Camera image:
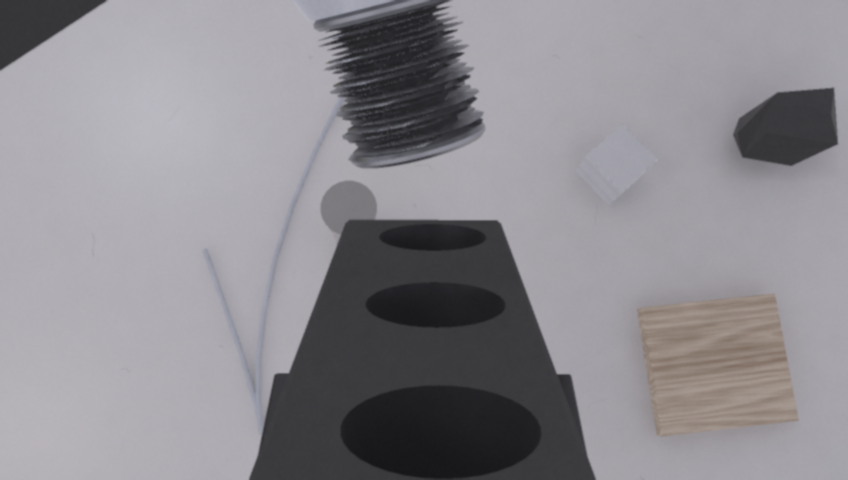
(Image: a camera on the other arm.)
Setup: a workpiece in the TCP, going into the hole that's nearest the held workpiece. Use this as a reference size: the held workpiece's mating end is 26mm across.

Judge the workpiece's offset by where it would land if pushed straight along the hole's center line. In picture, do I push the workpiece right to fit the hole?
Yes
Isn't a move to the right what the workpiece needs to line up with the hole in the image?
Yes
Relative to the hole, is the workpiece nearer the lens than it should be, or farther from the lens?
Nearer
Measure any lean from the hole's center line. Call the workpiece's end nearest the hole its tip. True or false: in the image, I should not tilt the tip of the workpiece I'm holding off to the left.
False
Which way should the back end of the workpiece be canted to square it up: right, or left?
It should be canted right.
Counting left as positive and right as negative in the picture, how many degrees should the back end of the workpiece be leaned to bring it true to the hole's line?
-14°
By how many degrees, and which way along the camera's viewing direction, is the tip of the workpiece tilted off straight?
2° away from the camera
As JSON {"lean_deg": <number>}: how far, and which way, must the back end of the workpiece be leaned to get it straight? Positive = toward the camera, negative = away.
{"lean_deg": -2}
